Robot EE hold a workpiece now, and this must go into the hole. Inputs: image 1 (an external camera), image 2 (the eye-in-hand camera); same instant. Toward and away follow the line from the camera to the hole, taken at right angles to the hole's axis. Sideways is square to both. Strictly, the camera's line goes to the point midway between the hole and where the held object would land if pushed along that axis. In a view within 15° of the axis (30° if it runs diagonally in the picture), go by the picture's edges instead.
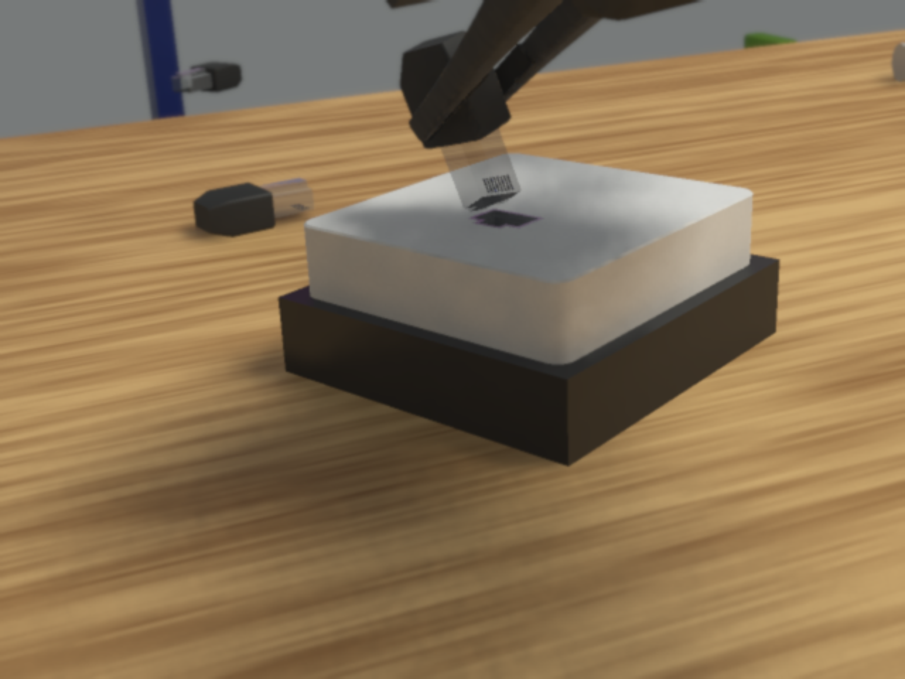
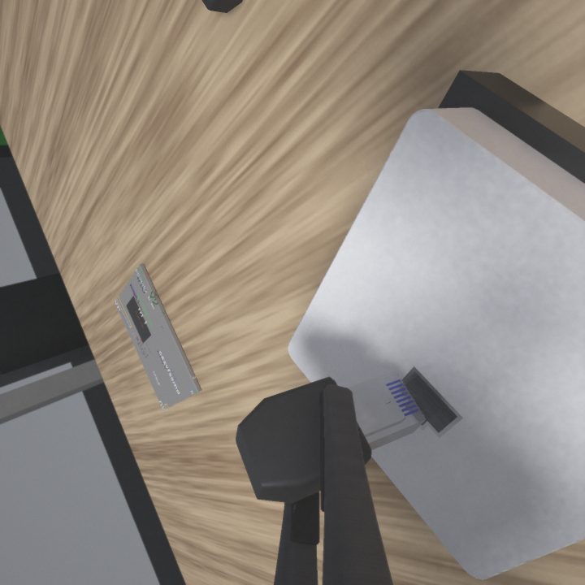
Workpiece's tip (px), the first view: (492, 200)
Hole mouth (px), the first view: (506, 218)
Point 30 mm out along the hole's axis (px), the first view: (501, 77)
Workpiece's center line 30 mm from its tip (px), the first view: (442, 67)
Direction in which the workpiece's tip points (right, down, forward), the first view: [0.35, 0.87, 0.33]
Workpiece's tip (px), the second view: (405, 401)
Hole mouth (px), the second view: (426, 402)
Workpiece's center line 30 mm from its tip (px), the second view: (275, 451)
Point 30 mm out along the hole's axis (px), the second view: (333, 477)
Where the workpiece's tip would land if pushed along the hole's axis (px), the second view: (415, 393)
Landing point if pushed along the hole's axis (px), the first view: (493, 217)
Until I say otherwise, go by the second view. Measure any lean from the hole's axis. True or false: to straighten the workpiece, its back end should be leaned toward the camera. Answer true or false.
true
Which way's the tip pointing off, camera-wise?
Toward the camera.
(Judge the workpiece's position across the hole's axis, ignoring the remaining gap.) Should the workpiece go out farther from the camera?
No
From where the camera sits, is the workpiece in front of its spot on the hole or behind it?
behind
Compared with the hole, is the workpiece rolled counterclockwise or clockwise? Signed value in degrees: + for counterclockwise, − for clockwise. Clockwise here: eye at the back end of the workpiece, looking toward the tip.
0
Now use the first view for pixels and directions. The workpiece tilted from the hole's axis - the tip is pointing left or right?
Right
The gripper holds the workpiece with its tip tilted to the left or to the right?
The tip is tilted to the right.
